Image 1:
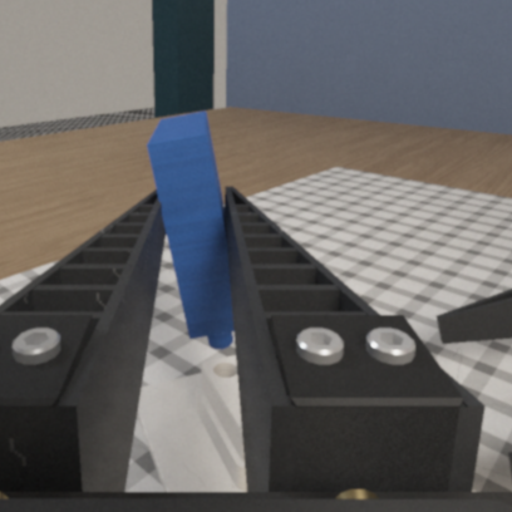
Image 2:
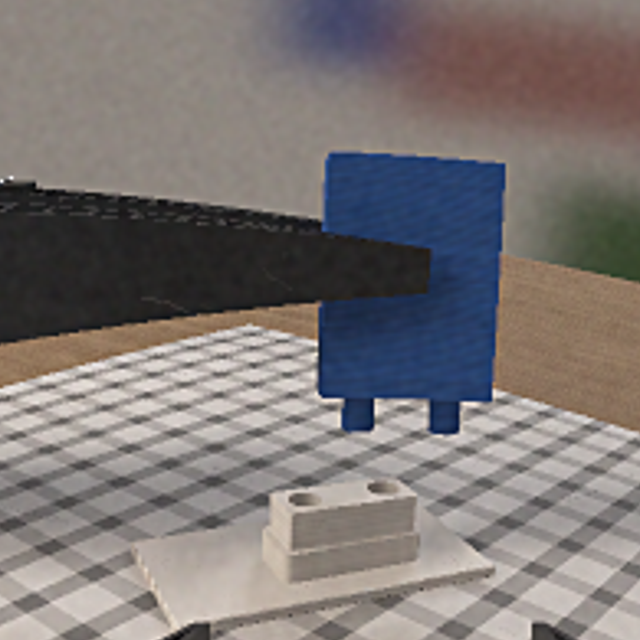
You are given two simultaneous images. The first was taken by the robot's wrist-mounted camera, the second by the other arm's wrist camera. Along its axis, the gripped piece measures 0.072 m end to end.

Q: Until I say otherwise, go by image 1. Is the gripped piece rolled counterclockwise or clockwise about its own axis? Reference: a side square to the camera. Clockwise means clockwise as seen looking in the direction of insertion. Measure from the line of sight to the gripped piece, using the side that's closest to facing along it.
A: Clockwise
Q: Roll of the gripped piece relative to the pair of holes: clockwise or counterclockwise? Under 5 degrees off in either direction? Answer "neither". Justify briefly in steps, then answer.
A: Across its tip, its midline runs from (209, 326) to (231, 322)
Matched to the pair of holes, that would run from (209, 328) to (230, 320)
So it's rolled about 21° clockwise
So: Clockwise
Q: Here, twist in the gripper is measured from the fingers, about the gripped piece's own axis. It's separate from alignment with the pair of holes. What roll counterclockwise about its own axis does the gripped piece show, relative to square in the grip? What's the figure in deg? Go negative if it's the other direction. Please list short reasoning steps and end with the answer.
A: Across its tip, its midline runs from (209, 326) to (231, 322)
Square in the fingers, that would run from (209, 326) to (231, 322)
So it's rolled about 0°
So: 0
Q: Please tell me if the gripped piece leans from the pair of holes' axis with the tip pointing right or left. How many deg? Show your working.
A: Tip at (220, 324)
50 mm back along its center line: (193, 191)
If it were straight, that would be at (221, 188)
The difference has a component of 27.9 px left
At about 3.03 px/mm, that's 27.9 / 3.03 = 9.2 mm
Its upper end leans asin(9.2 / 50) = 11° that way, so its tip points right
So: 11 degrees right
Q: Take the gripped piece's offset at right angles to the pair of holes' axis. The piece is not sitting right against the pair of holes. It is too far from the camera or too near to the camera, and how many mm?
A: Too far from the camera, by 14.0 mm.
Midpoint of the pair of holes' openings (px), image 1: (239, 389)
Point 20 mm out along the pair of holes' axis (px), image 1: (240, 336)
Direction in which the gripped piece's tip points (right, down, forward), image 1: [0.18, 0.95, 0.25]
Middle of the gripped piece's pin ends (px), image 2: (400, 431)
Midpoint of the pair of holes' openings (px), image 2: (344, 493)
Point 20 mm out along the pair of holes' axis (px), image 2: (349, 423)
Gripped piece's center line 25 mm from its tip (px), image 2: (405, 338)
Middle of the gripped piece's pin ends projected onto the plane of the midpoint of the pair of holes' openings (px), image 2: (395, 485)
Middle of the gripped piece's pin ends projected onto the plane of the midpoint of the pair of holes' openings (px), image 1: (220, 363)
